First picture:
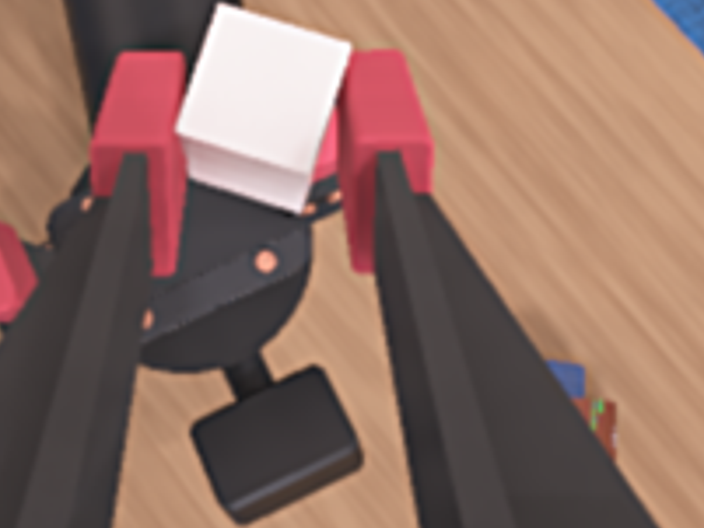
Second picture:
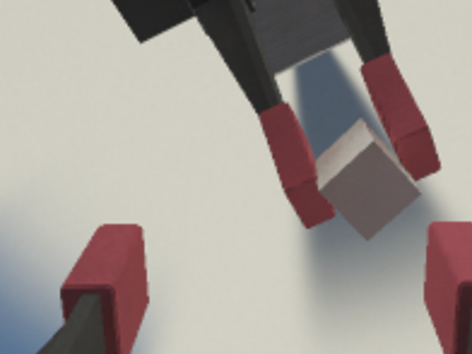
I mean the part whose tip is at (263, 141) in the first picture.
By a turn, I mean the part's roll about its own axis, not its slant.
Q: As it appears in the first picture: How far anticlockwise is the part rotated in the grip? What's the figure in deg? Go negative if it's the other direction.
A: -18.6
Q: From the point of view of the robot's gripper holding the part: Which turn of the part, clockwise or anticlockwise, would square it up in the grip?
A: Anticlockwise
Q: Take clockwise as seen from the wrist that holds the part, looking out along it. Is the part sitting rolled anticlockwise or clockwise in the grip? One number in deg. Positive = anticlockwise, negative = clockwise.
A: -18.6
